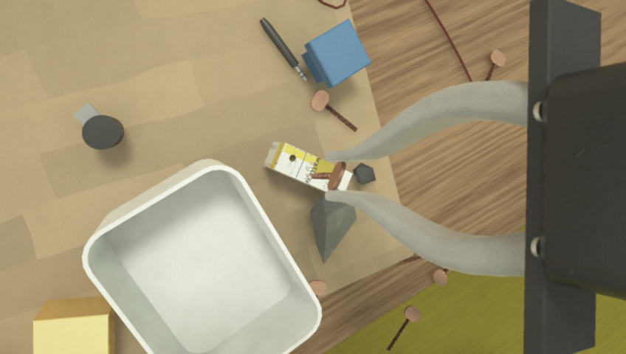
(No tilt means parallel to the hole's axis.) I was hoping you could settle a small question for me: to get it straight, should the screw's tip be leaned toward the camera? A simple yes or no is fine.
Yes
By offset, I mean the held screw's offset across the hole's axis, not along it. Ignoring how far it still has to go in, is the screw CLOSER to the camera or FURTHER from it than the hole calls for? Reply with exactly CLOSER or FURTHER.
FURTHER
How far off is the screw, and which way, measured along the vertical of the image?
7.8 mm toward the bottom
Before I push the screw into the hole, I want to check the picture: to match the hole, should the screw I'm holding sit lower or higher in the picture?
higher
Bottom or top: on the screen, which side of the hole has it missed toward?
bottom
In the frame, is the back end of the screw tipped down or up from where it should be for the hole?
up
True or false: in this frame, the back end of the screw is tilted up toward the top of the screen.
True
